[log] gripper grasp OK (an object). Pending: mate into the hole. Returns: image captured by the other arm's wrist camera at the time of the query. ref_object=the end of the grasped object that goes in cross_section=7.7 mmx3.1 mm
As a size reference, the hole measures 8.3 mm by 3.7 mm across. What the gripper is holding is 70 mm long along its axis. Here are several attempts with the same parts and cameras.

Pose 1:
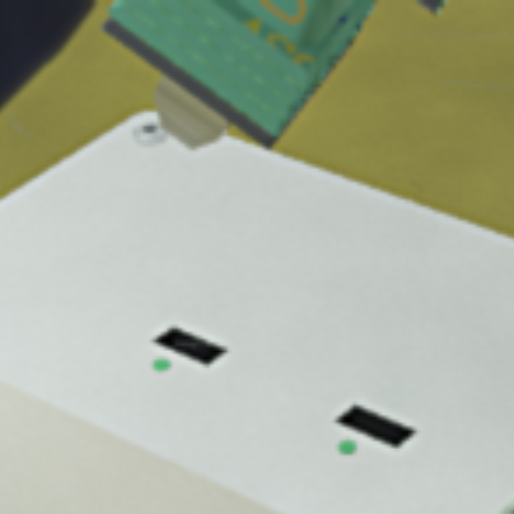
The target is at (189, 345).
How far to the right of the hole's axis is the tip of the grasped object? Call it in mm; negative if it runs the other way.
1.1

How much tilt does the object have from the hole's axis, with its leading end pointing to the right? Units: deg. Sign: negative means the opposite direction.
-23.3

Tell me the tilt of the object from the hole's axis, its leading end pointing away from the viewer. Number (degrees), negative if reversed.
22.2

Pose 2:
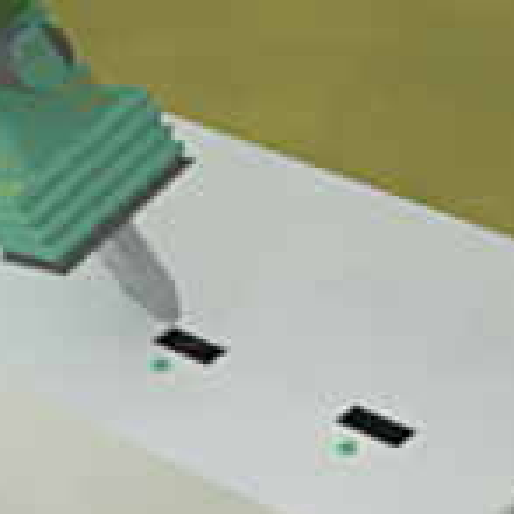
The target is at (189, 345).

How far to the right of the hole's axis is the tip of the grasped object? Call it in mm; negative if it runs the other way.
-1.8

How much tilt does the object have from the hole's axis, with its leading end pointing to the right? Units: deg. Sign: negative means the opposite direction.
27.4

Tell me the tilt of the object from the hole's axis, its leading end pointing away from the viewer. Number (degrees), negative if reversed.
-10.1

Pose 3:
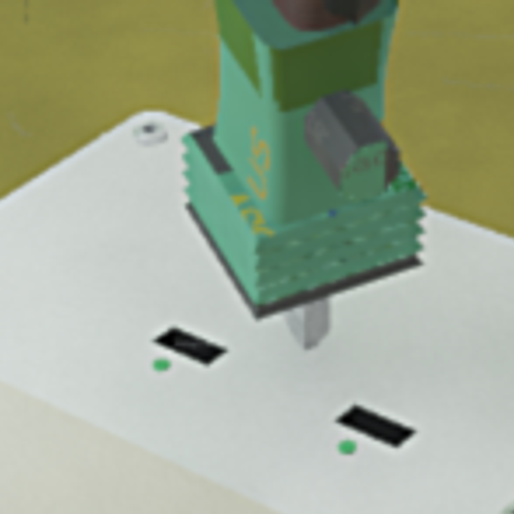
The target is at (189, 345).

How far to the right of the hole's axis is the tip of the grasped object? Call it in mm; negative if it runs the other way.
12.3

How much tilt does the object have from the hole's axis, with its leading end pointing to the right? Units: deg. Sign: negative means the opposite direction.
-1.9

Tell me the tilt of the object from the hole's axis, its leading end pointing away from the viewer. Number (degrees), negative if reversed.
10.4

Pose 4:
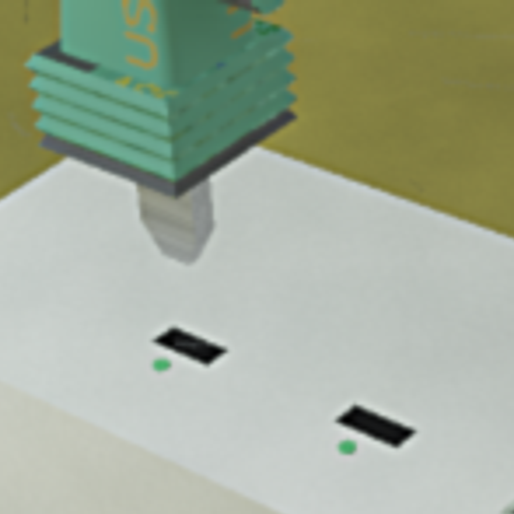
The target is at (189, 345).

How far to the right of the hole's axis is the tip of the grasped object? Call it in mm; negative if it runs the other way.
0.0

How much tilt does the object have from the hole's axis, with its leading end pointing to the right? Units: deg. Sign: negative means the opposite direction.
0.0

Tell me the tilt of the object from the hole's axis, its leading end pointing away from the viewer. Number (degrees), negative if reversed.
0.0
